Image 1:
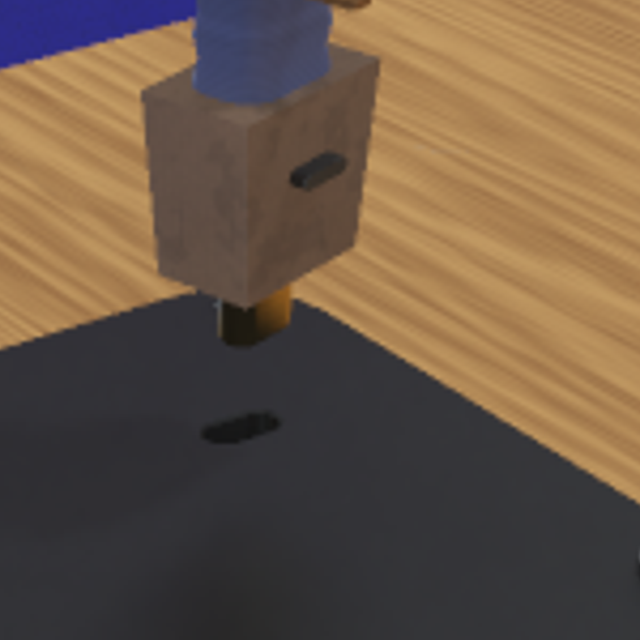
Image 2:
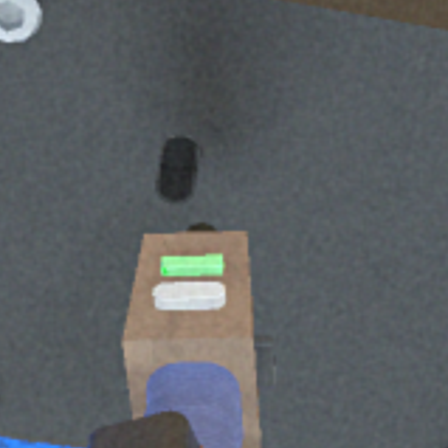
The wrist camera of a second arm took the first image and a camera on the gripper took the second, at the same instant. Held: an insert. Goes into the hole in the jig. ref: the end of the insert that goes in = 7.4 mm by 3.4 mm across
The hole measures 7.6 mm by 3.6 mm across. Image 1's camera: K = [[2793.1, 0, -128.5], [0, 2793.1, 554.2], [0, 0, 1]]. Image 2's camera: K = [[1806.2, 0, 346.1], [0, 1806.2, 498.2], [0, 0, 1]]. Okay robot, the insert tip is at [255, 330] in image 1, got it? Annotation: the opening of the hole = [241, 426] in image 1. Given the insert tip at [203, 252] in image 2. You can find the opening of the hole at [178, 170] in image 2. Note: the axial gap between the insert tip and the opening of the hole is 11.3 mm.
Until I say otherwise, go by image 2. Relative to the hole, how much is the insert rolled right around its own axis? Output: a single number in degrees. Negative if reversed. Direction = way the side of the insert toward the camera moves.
-13

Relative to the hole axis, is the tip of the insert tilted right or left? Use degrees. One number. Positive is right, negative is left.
1
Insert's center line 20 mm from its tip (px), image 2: [196, 388]
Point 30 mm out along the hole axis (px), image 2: [169, 352]
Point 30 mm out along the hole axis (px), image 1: [262, 110]

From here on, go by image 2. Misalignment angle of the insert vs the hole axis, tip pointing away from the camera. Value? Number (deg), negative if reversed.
-2

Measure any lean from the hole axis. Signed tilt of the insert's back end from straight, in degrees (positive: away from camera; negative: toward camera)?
+2°
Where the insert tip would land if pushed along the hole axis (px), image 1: [248, 446]

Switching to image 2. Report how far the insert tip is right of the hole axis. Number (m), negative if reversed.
0.0028

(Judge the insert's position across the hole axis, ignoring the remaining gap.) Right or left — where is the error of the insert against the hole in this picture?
Right

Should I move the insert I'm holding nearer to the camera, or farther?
I should move it nearer.

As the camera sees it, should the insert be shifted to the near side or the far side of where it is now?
the near side
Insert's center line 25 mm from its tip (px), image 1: [262, 55]
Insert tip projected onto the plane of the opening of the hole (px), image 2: [205, 189]

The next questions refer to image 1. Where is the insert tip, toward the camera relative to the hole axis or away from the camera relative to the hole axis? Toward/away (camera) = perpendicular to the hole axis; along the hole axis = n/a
Toward

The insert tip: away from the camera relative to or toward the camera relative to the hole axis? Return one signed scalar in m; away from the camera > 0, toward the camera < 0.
-0.0034

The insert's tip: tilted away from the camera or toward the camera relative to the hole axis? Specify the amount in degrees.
Away, 1 deg

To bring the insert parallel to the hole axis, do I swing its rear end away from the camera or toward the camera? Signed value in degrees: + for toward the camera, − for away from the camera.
-1
